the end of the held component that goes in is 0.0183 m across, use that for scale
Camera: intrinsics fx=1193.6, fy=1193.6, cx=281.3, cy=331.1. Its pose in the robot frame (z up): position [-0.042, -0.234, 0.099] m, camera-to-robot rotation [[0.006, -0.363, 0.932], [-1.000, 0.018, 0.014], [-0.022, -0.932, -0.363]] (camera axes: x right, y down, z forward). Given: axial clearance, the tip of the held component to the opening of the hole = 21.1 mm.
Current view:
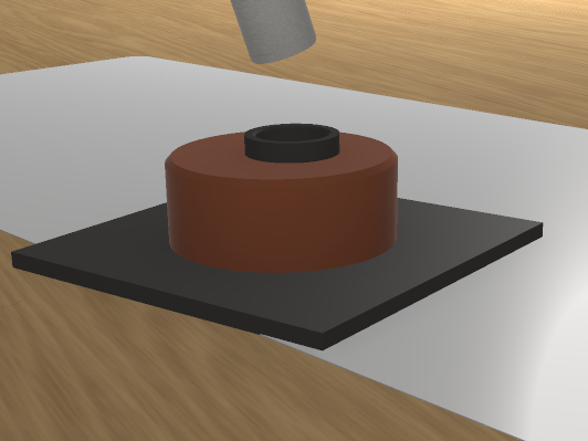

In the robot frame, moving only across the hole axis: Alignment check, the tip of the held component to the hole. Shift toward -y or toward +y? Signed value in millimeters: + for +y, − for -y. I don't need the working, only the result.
-1.6
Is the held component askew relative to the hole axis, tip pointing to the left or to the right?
Right
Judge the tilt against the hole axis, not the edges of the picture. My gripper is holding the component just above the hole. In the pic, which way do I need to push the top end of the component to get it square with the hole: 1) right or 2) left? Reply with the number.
1
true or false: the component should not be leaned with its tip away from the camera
true
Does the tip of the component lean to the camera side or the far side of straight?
It leans to the far side, by 5.6°.
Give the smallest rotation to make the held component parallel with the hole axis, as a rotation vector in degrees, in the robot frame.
[17, 6, 0]
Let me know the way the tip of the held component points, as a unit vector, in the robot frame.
[0.10, -0.29, -0.95]
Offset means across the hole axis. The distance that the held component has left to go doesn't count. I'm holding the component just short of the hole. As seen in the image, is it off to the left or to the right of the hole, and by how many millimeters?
To the left, 1.6 mm
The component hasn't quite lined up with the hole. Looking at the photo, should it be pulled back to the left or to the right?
It should be pulled back to the right.
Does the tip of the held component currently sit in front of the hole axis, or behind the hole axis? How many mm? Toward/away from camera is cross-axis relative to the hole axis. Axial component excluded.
Behind, 3.3 mm
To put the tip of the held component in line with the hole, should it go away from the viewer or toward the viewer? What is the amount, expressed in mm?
Toward, 3.3 mm
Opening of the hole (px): (291, 133)
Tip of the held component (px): (284, 50)
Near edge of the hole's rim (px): (292, 140)
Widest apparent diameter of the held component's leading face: 66 px
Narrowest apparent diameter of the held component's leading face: 15 px
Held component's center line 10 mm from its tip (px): (272, 14)
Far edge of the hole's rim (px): (291, 125)
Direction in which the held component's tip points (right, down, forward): [0.31, 0.85, 0.43]
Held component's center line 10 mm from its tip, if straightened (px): (283, 11)
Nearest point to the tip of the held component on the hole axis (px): (290, 52)
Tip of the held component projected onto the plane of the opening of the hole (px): (286, 130)
